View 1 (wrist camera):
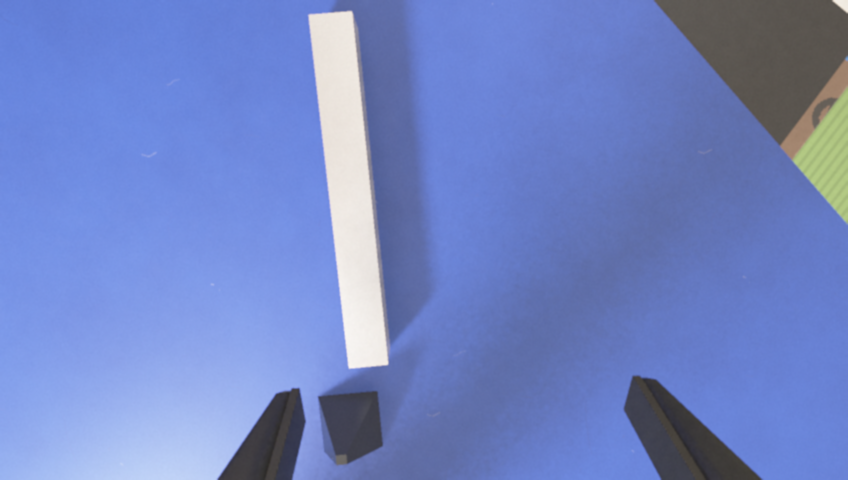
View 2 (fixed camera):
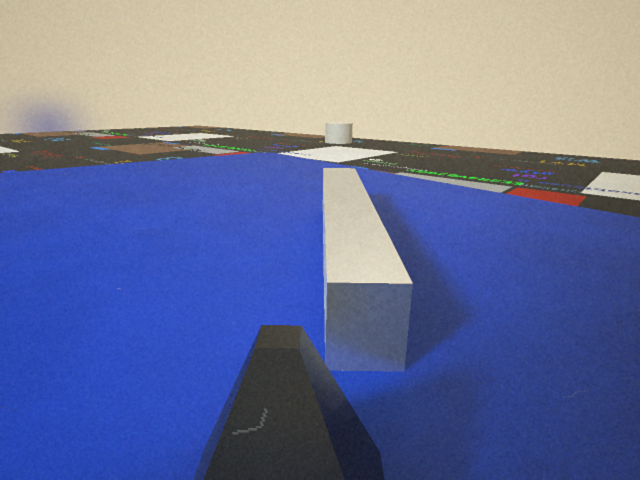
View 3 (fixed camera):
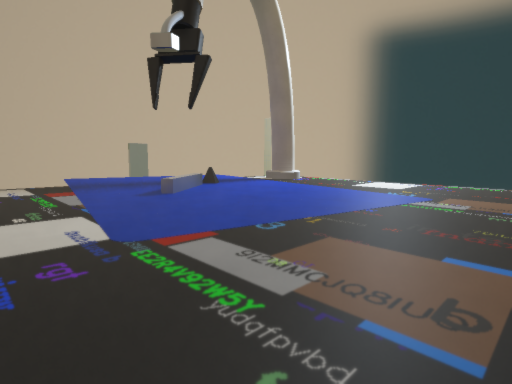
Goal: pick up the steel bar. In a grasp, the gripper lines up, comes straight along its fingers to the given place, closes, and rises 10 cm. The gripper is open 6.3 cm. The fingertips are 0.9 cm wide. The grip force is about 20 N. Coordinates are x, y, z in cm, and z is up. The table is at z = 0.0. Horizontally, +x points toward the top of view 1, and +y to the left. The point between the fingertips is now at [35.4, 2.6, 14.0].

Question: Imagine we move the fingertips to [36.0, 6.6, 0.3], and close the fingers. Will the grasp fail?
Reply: No.

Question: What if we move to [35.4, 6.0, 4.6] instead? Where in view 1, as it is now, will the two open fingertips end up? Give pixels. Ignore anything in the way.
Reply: [272, 288] and [432, 284]

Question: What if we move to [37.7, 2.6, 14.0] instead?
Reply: [298, 282] and [634, 272]

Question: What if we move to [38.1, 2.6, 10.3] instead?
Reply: [331, 236] and [568, 230]
